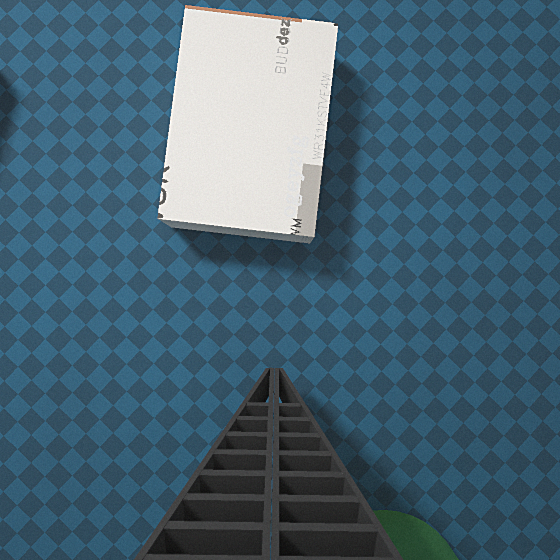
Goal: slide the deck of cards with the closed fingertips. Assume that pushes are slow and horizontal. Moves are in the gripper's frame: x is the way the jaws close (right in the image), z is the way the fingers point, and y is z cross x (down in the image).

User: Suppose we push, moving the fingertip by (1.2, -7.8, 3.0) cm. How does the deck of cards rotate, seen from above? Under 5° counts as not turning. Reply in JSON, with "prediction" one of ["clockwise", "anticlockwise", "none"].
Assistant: {"prediction": "anticlockwise"}
